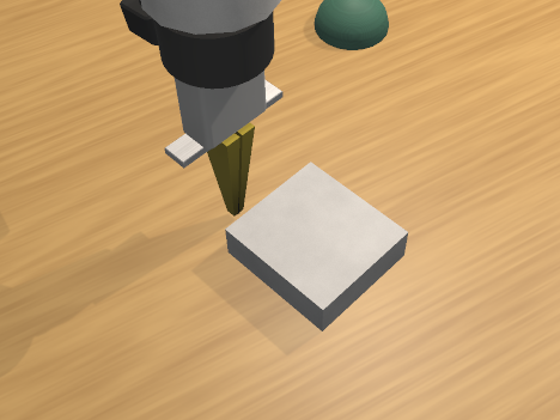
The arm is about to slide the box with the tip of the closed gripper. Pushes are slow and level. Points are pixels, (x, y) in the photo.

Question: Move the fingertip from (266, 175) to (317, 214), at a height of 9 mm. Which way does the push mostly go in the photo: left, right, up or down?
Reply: right

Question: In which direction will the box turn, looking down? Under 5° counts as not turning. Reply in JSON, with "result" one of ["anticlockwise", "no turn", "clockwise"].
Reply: {"result": "clockwise"}
